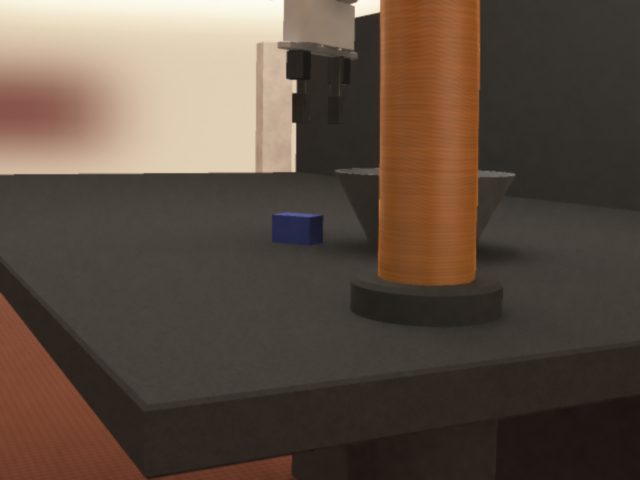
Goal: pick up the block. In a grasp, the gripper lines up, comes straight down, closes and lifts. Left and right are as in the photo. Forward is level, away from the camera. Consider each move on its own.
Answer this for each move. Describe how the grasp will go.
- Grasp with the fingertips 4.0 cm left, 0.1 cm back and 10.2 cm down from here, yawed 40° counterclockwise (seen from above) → It slips out as the fingers close.
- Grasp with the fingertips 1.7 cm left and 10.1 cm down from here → It's held firmly, and lifts cleanly.
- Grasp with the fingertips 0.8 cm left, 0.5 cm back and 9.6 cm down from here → It's held firmly, and lifts cleanly.
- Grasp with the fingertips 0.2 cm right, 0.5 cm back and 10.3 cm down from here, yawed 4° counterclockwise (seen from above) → It's held firmly, and lifts cleanly.
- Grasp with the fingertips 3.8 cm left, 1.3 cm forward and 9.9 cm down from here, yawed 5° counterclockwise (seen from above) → It's held firmly, and lifts cleanly.
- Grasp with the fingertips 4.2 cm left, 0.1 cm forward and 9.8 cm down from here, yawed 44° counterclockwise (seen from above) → It slips out as the fingers close.
